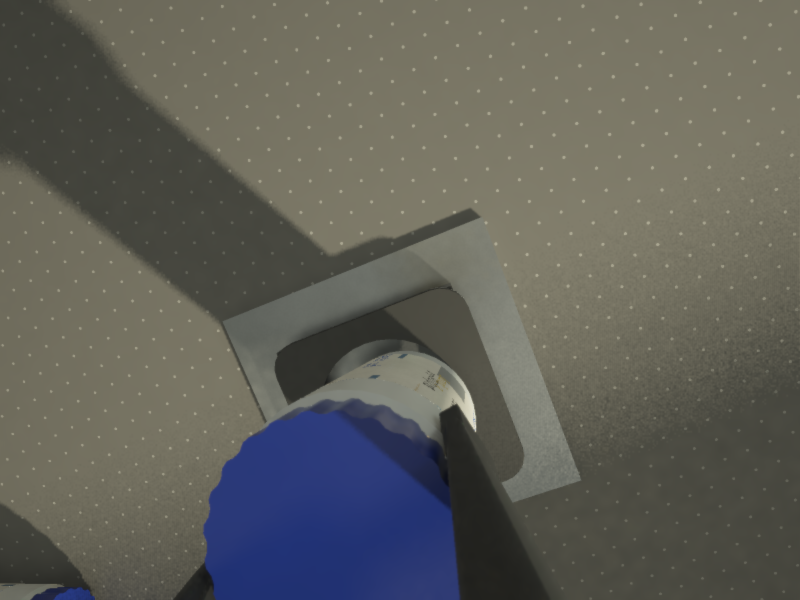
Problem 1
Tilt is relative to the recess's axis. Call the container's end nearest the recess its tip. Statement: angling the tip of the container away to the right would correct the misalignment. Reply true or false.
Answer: false
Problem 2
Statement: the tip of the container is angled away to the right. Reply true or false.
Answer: true
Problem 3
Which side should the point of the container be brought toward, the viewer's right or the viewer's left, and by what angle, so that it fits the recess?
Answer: The viewer's left, 6°
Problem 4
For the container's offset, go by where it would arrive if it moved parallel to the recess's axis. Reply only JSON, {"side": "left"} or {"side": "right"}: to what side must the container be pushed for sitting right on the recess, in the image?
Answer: {"side": "left"}
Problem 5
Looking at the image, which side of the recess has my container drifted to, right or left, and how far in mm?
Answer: Right, 6.8 mm
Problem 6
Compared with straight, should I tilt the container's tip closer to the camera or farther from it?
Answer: Closer to the camera.
